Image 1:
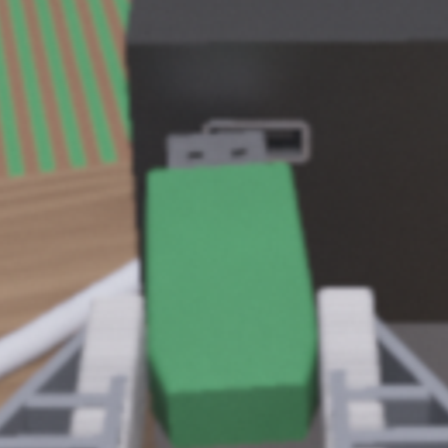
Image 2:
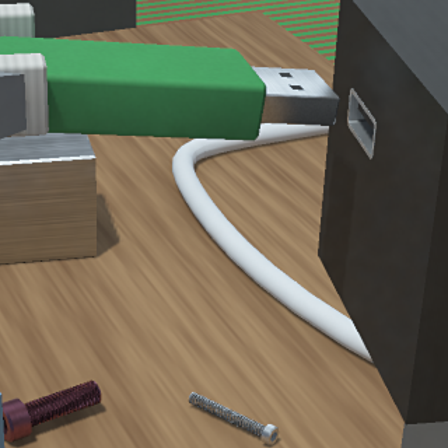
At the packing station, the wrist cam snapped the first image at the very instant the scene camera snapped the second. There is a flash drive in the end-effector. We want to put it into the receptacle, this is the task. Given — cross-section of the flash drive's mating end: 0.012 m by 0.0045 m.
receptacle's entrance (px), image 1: [255, 142]
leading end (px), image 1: [216, 148]
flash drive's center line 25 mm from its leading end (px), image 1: [224, 254]
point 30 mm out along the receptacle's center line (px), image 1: [255, 296]
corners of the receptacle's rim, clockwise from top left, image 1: [207, 127], [303, 126], [303, 157], [208, 158]
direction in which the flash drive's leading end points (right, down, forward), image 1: [-0.06, -0.37, 0.93]
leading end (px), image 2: [324, 97]
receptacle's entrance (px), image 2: [361, 123]
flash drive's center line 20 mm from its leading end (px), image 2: [195, 91]
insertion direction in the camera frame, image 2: [0.99, -0.07, 0.12]
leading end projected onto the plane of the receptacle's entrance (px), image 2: [353, 96]
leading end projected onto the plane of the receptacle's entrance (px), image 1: [217, 128]
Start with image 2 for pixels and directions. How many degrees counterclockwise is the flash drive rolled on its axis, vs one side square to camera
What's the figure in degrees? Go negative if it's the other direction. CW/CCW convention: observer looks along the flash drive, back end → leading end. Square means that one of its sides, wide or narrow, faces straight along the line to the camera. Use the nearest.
-20
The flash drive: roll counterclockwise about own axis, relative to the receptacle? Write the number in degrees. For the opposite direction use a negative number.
1
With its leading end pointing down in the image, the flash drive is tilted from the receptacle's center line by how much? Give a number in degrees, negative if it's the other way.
5
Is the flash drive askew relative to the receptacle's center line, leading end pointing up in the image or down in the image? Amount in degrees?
5 degrees down
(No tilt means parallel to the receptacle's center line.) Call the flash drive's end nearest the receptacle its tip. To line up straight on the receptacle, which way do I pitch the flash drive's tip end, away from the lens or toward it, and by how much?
Toward the lens, 6°
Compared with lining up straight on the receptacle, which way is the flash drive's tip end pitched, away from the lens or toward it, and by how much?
Away from the lens, 6°
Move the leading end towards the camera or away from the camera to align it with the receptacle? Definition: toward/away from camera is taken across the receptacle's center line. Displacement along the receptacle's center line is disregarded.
towards
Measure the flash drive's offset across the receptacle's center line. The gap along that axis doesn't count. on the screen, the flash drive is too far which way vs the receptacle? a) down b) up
b
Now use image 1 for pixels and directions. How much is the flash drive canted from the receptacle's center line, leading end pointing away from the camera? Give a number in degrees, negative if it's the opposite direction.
7
